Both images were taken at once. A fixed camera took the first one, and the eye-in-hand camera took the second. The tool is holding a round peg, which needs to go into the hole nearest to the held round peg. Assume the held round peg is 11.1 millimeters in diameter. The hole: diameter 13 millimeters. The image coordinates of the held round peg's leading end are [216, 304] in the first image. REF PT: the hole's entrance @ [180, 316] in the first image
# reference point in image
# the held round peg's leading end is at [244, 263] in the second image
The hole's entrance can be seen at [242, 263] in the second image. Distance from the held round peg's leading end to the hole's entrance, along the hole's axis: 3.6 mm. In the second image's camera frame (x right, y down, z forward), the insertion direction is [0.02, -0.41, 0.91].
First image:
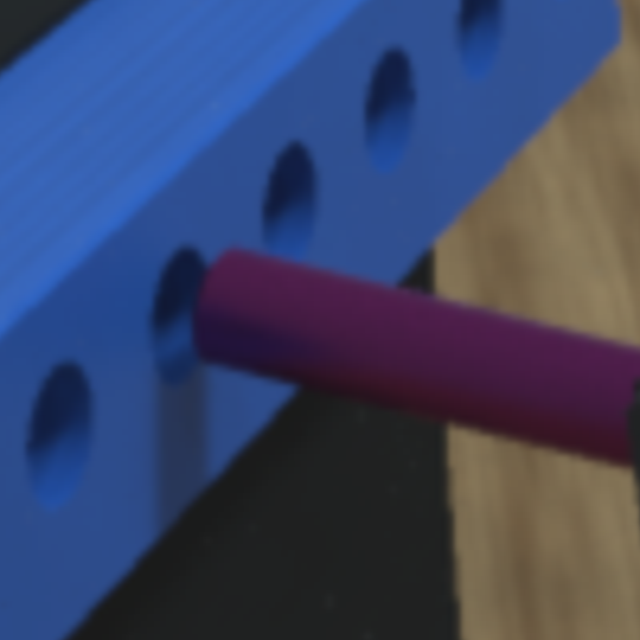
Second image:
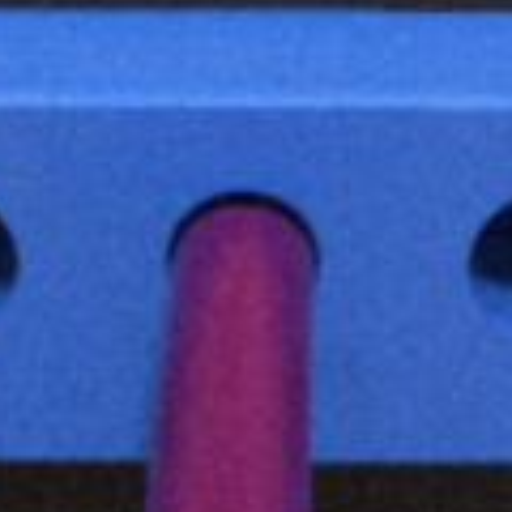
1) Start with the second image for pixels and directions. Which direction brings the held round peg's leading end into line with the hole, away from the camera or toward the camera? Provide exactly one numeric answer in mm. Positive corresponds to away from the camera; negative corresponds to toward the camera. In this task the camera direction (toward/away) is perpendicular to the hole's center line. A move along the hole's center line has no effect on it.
1.5

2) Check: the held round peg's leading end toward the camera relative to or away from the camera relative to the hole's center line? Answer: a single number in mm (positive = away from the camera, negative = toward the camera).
-1.5

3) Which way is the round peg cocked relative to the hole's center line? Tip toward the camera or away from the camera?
toward

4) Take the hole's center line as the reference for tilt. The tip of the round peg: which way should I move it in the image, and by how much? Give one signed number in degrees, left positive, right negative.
2°

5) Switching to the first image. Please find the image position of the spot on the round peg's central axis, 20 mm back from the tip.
[416, 354]

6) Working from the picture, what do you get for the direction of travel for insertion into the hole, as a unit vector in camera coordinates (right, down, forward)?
[-0.97, -0.08, 0.24]

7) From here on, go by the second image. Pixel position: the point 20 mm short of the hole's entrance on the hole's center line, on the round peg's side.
[242, 369]

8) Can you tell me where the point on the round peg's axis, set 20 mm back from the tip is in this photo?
[234, 405]

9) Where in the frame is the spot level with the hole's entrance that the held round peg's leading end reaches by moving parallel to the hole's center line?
[244, 246]

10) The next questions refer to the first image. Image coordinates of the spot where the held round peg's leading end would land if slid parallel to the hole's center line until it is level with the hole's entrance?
[180, 300]

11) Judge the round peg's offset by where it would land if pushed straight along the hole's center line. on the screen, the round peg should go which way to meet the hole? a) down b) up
a

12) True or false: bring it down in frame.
True
